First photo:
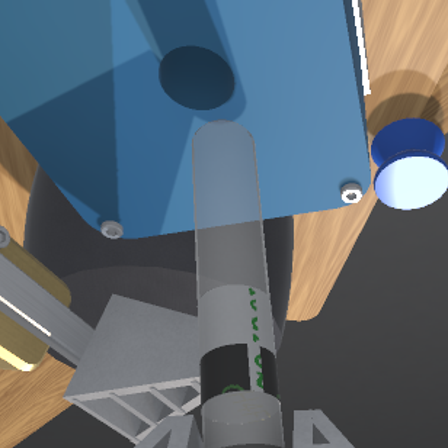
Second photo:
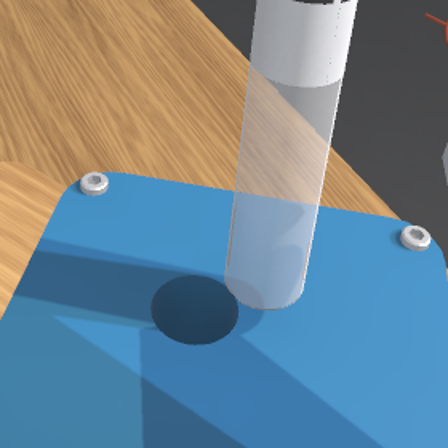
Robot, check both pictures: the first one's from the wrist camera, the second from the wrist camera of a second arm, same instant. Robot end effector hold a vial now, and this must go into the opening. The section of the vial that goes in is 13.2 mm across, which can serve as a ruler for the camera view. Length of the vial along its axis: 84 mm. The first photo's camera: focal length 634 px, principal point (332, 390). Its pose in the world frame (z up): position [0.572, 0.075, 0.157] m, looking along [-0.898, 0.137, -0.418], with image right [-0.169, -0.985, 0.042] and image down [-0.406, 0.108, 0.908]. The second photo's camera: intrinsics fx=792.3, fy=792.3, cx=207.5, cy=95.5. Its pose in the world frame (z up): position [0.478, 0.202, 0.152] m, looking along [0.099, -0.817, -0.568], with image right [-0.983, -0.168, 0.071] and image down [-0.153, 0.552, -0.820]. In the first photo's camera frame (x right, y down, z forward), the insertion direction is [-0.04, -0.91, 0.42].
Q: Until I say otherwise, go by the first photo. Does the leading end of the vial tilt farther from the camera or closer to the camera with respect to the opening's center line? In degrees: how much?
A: farther, 2°
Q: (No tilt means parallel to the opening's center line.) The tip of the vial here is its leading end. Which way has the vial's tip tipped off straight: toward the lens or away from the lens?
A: Away from the lens, by 2°.
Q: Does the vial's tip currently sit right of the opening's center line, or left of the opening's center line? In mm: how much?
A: right, 6 mm
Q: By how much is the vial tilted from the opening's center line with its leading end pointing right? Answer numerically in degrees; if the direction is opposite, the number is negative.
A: -4
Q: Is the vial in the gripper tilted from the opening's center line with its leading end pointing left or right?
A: left
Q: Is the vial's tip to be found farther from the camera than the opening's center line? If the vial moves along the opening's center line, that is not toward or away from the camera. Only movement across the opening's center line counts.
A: yes
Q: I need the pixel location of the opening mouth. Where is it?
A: (196, 79)
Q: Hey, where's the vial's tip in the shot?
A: (223, 142)
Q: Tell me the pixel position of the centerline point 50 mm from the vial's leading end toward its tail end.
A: (237, 345)
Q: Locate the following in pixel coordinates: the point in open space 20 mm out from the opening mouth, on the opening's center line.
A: (191, 154)
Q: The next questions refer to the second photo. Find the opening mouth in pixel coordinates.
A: (194, 308)
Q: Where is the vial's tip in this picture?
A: (263, 284)
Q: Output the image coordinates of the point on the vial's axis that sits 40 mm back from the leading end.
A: (295, 73)
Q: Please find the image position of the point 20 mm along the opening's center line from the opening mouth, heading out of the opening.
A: (202, 223)
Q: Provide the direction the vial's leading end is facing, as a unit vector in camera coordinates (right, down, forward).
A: [-0.08, 0.86, 0.50]
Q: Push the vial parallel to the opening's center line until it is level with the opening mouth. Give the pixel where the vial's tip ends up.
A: (259, 310)
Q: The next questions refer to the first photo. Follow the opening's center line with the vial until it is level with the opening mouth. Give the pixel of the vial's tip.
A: (224, 120)
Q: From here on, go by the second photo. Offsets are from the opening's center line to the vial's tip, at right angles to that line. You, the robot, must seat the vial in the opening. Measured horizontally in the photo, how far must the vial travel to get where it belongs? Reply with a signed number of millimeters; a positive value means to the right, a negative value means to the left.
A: -11 mm
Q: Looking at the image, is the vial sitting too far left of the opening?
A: No
